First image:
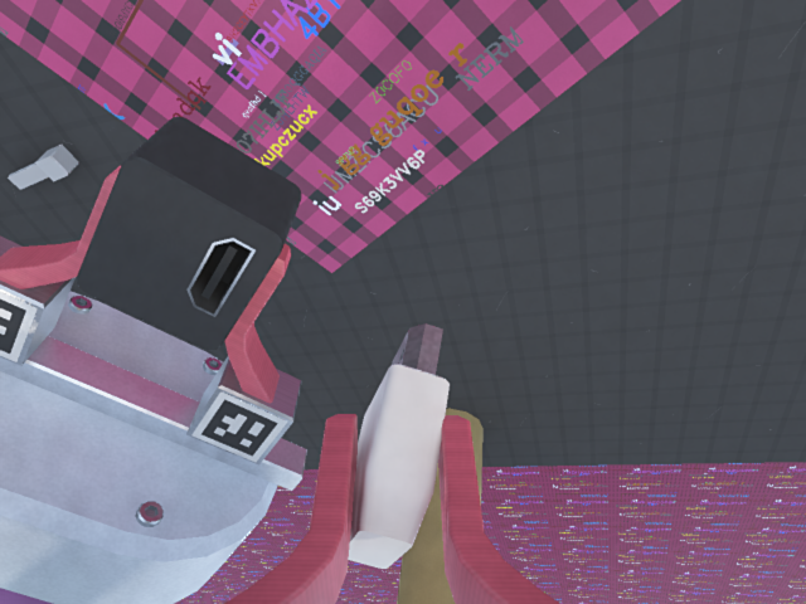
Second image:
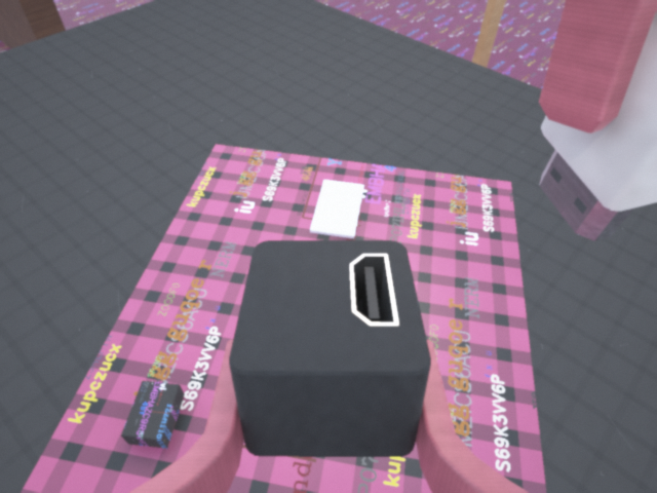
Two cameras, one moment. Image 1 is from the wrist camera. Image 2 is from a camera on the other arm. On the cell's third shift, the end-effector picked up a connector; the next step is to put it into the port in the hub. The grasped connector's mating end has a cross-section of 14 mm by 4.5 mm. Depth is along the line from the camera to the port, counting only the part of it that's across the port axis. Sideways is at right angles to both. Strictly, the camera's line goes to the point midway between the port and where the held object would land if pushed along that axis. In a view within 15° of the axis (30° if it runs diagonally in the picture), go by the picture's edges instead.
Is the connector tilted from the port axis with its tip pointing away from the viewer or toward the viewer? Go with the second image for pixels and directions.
away

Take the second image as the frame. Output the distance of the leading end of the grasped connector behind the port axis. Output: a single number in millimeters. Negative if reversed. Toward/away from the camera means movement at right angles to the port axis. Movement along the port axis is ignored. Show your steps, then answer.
The second image: tip at (568, 206), port at (371, 286)
The first image: tip at (414, 348), port at (217, 276)
Let g be the gap along the axis, d the offset away from the second image's camera, and s the offset to the right in the second image
s ≈ 24.7 mm
In the second image it looks 14.6 mm out along the axis: 0.76 g + 0.63 d - 0.16 s = 14.6
In the first image it looks -3.4 mm out along the axis: 0.6 g - 0.74 d + 0.31 s = -3.4
Solving: g = 7.2 mm, d = 20.8 mm
=> 20.8

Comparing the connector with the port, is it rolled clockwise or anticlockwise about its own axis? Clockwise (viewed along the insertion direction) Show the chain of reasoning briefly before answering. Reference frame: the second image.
Across its tip, its midline runs from (543, 174) to (596, 241)
Matched to the port, that would run from (555, 173) to (583, 243)
So it's rolled about 17° anticlockwise
=> anticlockwise
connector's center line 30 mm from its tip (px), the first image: (375, 545)
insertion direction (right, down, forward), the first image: [0.02, -0.58, 0.81]
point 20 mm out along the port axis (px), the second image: (381, 159)
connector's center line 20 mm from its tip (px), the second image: (641, 93)
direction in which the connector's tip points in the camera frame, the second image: [-0.01, 0.58, 0.81]
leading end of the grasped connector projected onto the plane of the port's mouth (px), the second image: (555, 244)
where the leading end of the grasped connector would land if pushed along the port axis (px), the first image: (414, 320)

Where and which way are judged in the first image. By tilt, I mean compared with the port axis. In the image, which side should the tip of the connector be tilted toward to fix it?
Left
